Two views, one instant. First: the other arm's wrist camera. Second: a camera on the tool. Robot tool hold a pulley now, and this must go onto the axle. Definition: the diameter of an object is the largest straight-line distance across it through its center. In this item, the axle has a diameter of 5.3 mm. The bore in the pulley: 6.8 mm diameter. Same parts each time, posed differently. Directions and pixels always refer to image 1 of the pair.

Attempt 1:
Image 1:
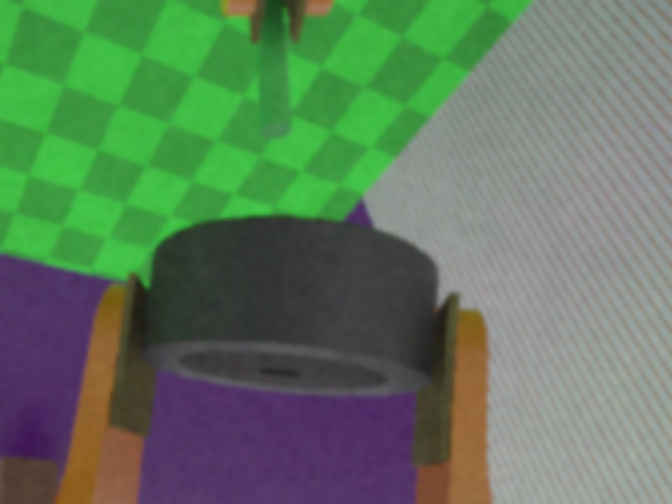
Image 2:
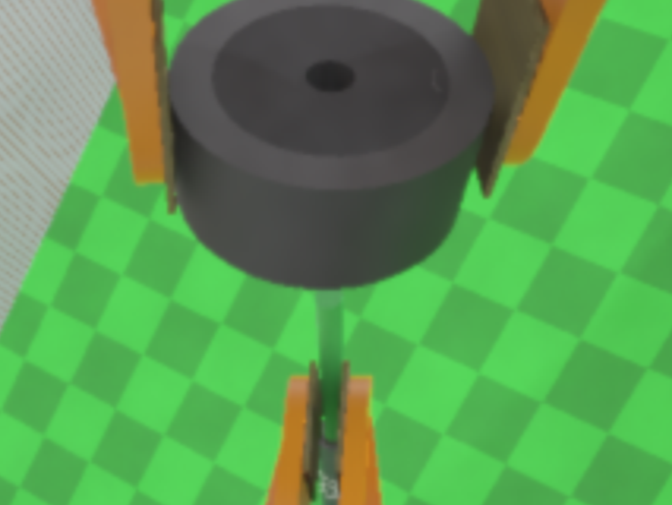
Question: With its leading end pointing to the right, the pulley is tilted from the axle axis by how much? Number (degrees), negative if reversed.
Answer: 8.8
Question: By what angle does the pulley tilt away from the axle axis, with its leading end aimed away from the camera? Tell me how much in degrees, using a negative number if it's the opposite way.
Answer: 0.0
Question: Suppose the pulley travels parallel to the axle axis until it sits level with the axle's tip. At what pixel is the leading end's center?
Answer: (282, 126)

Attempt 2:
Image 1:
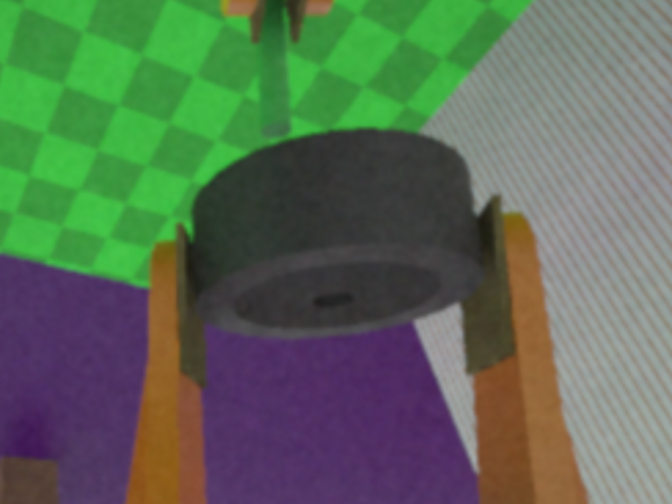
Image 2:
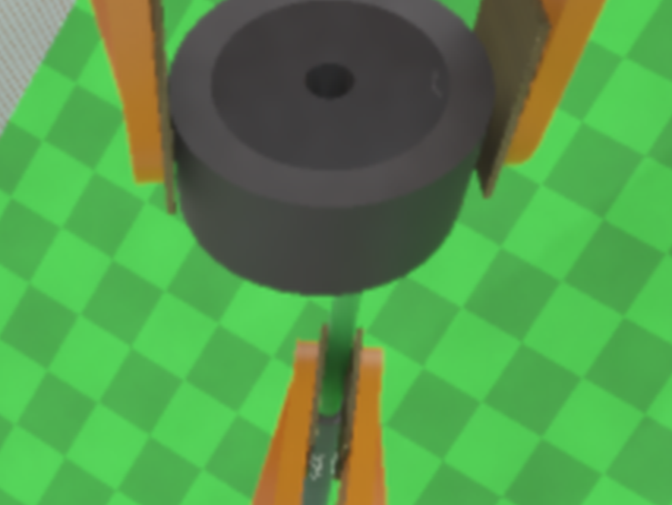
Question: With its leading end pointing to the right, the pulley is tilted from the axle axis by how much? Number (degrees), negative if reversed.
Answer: -1.1
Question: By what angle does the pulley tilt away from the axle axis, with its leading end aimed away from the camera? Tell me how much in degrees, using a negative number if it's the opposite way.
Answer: 2.5
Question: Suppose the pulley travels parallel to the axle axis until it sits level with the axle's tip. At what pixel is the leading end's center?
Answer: (319, 131)

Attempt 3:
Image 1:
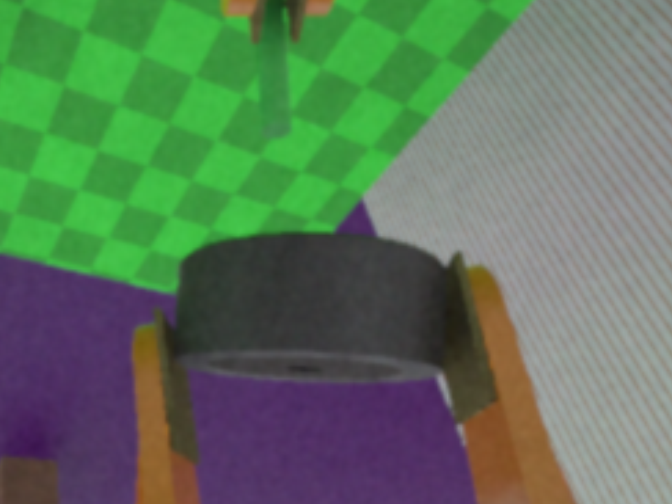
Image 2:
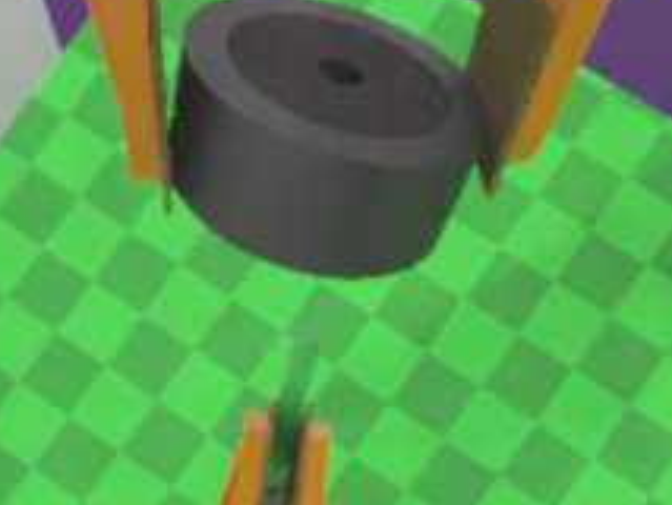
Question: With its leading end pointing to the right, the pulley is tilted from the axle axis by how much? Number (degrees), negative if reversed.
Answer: 6.2
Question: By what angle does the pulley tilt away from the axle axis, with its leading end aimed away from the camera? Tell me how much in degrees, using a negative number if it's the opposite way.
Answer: -3.4
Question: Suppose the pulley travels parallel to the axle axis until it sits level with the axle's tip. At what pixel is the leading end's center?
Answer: (300, 149)
